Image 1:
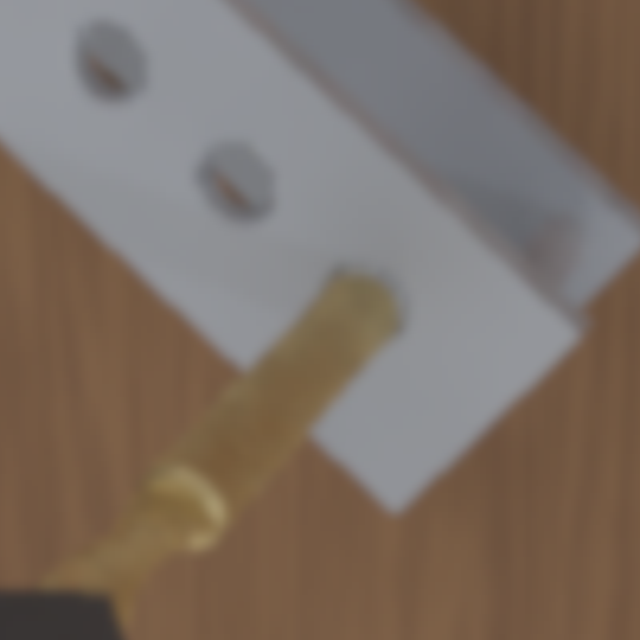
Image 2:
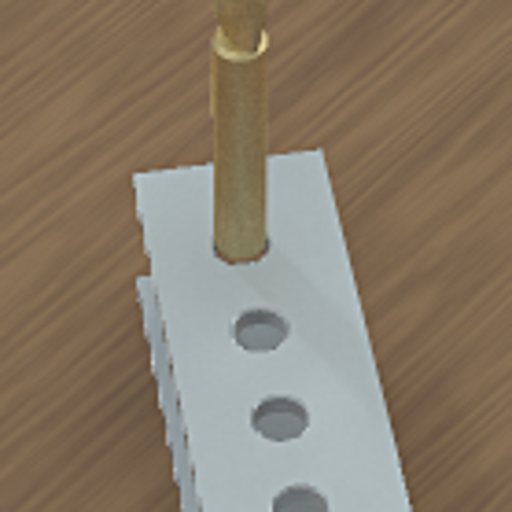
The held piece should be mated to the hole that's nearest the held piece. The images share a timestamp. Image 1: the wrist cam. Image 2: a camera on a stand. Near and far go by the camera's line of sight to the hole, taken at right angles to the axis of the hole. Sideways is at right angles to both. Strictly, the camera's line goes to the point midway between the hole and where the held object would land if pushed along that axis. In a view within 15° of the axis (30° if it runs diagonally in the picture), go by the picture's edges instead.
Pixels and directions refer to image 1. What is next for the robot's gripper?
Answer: It's lined up and straight, so guide it straight in.
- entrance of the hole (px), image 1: (364, 304)
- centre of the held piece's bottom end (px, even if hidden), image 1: (364, 306)
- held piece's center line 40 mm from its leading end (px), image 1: (160, 529)
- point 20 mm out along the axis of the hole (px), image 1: (270, 406)
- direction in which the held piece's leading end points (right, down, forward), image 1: [0.42, -0.36, 0.83]
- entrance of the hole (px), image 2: (240, 243)
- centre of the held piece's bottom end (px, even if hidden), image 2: (240, 242)
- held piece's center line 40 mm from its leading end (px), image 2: (239, 21)
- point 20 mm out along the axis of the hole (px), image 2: (240, 137)
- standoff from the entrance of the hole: 0.2 mm
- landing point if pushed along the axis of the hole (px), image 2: (240, 243)
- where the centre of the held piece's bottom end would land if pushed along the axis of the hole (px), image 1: (365, 305)
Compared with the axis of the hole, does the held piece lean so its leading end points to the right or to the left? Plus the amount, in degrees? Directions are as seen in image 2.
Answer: 0 deg
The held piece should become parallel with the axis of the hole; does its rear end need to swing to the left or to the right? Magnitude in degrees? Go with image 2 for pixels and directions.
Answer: 0 deg
